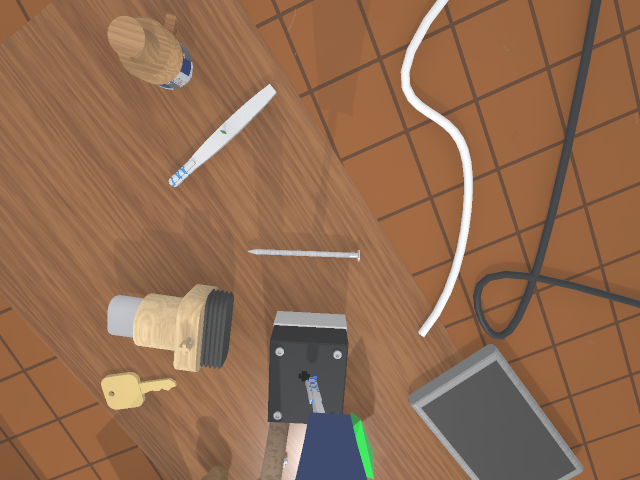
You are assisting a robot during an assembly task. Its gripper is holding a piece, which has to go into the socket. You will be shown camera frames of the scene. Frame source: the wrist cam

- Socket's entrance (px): [304, 376]
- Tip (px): [310, 381]
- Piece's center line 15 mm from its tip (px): [314, 396]
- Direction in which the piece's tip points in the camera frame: [-0.15, -0.08, 0.99]
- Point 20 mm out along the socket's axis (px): [302, 401]
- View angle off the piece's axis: 27.9 degrees
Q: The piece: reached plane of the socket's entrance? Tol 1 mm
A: No
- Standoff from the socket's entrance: 6.0 mm
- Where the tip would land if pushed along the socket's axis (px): [310, 374]
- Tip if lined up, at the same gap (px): [303, 383]
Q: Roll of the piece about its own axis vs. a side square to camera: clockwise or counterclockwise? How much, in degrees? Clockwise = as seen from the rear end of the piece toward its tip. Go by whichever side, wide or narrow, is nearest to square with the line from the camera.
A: 16.1 degrees clockwise
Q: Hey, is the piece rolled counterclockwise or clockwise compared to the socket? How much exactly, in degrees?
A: 0.0 degrees
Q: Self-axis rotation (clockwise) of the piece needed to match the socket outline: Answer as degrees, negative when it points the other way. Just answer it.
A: 0.0
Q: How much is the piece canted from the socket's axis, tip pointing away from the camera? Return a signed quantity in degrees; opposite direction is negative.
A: 8.7
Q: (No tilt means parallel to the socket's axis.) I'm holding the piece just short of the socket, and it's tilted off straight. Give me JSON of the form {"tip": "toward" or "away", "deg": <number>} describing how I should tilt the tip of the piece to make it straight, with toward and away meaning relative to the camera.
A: {"tip": "toward", "deg": 8.7}
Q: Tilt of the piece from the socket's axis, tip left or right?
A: Left
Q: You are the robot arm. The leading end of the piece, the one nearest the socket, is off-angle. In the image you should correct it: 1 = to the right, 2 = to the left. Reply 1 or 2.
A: 1
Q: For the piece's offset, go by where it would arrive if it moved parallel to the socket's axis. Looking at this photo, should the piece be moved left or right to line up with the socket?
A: It should be moved left.
